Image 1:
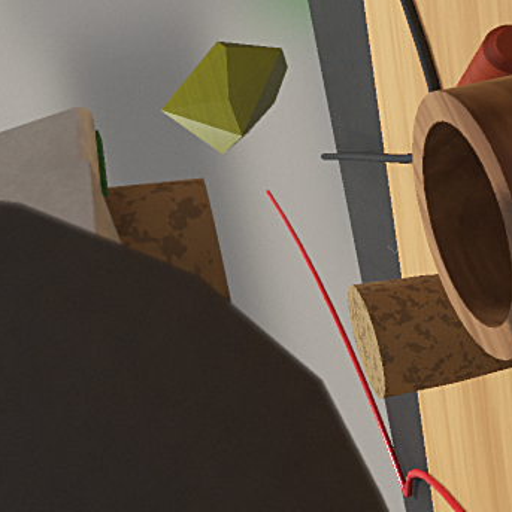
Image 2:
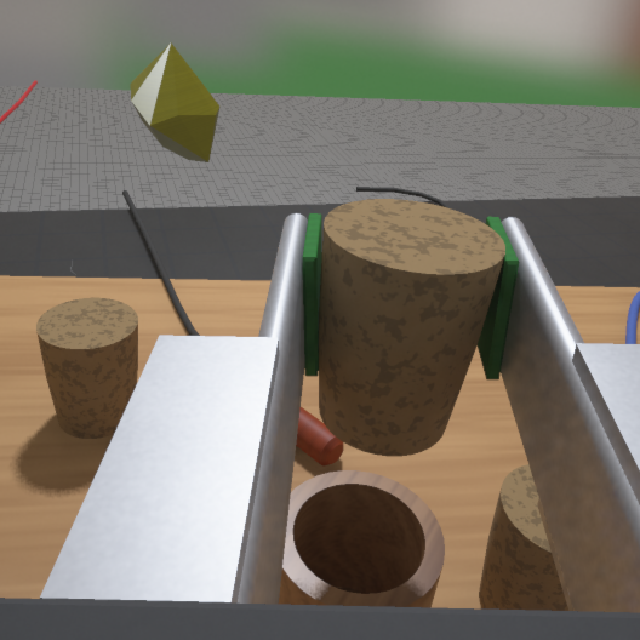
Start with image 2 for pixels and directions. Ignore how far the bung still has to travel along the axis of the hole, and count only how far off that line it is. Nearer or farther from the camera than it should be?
farther
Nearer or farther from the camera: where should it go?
nearer
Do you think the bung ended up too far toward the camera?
No
